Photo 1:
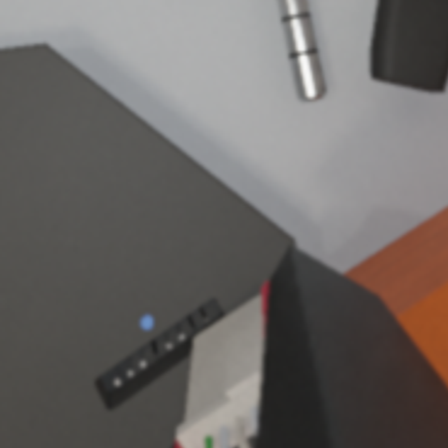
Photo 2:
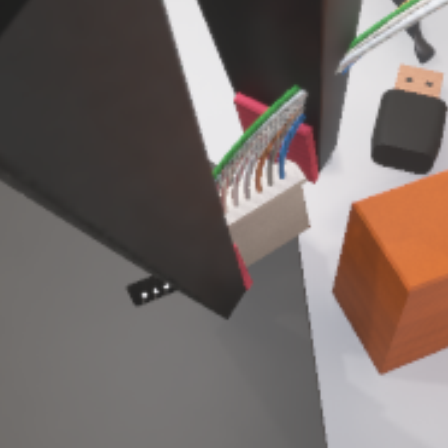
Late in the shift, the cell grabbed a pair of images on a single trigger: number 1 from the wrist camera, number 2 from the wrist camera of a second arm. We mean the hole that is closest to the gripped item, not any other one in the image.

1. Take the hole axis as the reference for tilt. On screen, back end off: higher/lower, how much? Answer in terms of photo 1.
Lower, 15.1°
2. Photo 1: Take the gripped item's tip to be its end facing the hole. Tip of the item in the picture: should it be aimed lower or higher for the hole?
lower
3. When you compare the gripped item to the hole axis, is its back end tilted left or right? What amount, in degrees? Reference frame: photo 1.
9.1° left
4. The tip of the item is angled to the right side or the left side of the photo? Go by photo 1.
It is angled to the right side.
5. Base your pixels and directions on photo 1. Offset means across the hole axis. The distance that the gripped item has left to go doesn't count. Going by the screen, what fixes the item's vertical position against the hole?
Bring it lower
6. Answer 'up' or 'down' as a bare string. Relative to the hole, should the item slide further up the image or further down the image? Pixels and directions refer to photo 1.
down
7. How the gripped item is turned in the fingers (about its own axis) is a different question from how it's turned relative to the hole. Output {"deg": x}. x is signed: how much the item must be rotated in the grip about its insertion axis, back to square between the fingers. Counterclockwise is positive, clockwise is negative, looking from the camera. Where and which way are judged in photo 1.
{"deg": 26.9}
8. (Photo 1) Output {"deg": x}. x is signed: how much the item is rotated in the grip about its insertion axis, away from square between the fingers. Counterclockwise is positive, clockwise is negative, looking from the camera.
{"deg": -26.9}
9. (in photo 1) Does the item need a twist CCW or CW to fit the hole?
It needs a 3.3° twist CW.
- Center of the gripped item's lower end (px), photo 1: (257, 312)
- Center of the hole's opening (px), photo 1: (163, 353)
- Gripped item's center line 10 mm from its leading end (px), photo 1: (259, 344)
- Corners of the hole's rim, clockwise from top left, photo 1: (92, 380), (214, 295), (231, 326), (108, 413)
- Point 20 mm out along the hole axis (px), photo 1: (172, 391)
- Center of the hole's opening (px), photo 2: (182, 276)
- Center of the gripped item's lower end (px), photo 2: (259, 246)
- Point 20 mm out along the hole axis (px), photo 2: (180, 219)
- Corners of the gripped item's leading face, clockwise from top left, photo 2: (207, 266), (298, 209), (311, 227), (218, 285)
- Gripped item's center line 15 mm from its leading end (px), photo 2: (249, 220)
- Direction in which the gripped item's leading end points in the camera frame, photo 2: [0.16, 0.39, 0.91]
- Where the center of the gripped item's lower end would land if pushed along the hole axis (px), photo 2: (258, 256)
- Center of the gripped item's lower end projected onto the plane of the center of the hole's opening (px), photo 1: (253, 307)
